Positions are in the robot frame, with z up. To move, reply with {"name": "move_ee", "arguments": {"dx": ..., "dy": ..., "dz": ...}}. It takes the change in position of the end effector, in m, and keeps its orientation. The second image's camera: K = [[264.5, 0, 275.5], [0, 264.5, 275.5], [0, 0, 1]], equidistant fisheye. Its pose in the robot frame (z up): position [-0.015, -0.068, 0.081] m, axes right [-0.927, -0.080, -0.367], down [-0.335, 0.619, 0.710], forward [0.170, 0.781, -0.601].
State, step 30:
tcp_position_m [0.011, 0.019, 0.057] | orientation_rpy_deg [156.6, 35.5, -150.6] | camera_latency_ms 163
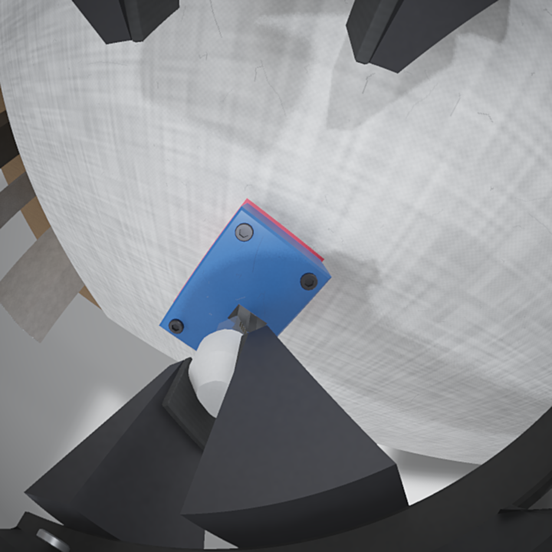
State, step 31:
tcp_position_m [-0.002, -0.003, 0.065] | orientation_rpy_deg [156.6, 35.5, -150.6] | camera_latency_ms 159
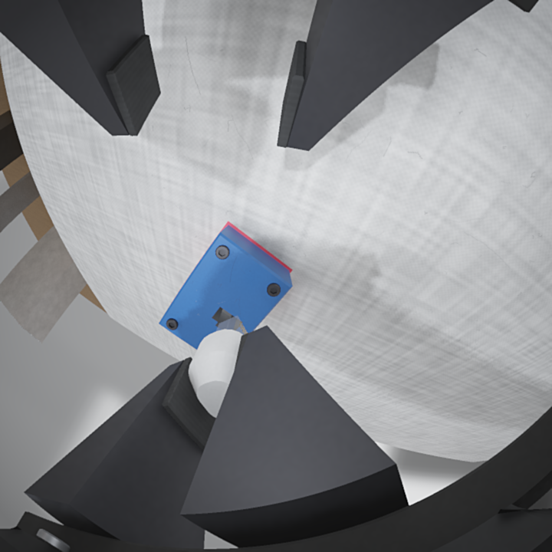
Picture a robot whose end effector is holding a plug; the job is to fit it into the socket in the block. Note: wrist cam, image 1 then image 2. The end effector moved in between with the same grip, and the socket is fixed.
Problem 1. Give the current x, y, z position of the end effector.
[-0.002, -0.003, 0.065]

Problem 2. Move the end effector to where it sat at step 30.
{"name": "move_ee", "arguments": {"dx": 0.013, "dy": 0.022, "dz": -0.008}}

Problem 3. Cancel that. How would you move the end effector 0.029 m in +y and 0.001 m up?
{"name": "move_ee", "arguments": {"dx": 0.000, "dy": 0.029, "dz": 0.001}}
